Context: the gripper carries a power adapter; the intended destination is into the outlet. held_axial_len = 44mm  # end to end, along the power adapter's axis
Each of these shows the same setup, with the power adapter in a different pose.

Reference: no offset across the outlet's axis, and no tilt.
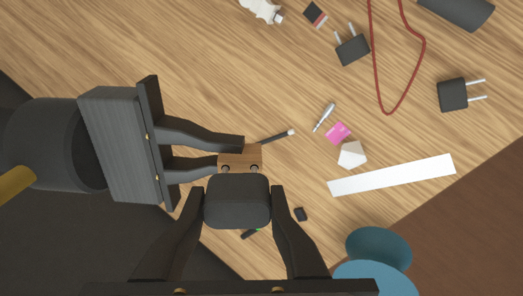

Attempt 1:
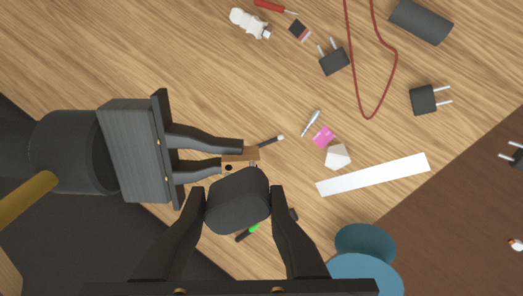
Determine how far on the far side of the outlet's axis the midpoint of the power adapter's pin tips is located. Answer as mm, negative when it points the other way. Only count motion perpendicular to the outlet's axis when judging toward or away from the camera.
-14.3
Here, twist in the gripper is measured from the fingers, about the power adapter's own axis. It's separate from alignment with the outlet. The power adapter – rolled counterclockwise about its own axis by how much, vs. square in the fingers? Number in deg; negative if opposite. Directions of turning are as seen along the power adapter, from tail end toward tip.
29
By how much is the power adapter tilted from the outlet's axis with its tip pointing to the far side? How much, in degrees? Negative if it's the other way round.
-2
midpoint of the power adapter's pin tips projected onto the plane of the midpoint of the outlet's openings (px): (239, 150)

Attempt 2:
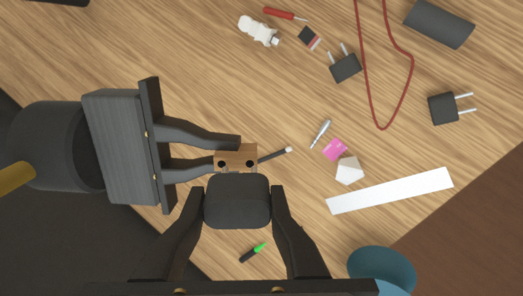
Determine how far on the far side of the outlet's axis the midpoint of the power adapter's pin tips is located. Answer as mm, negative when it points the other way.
0.3
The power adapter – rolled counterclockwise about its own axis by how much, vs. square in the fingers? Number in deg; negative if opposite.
0
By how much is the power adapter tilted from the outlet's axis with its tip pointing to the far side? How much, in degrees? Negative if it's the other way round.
-7
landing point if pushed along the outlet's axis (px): (240, 164)
